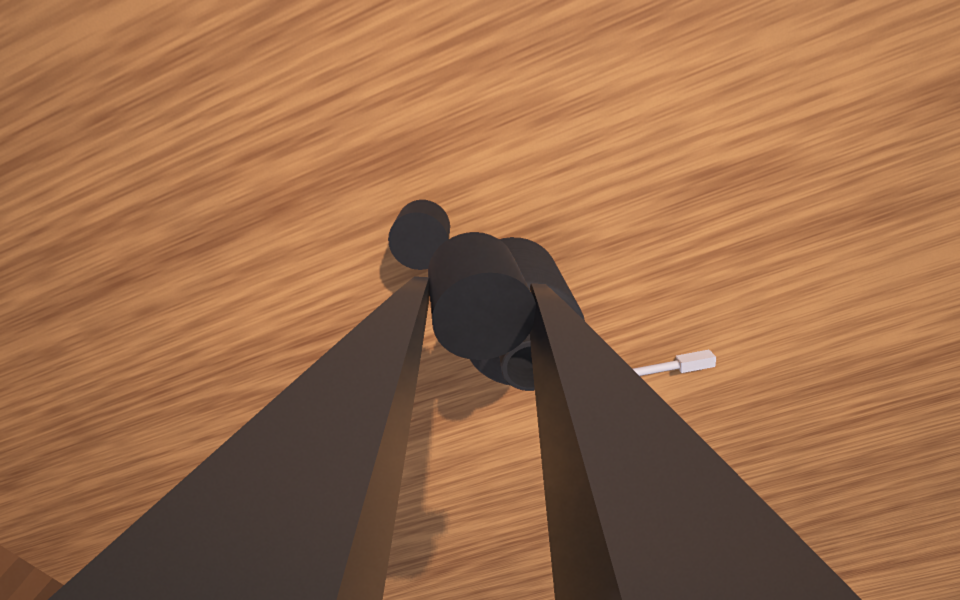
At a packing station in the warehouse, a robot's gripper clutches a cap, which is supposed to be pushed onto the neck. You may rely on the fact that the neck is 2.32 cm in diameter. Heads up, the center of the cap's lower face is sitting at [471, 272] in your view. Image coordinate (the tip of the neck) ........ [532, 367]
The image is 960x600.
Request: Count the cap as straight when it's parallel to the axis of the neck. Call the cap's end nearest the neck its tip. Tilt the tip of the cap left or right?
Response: Right
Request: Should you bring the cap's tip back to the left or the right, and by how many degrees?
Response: The right, 6°
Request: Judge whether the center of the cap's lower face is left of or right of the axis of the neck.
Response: left
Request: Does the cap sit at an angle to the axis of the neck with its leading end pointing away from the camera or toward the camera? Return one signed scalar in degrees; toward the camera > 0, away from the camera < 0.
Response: 7
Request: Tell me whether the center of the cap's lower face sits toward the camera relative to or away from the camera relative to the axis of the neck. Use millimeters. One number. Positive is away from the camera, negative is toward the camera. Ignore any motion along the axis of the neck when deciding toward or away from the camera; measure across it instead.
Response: -44.7
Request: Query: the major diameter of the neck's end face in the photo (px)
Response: 60 px
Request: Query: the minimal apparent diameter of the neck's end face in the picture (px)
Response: 48 px
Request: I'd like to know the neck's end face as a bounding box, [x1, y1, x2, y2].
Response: [502, 342, 562, 390]
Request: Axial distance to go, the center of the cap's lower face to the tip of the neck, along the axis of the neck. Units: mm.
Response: 7.0 mm
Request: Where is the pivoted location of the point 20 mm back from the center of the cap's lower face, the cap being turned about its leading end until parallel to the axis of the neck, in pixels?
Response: [472, 302]
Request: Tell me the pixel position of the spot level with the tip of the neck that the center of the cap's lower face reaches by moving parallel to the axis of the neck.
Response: [471, 264]
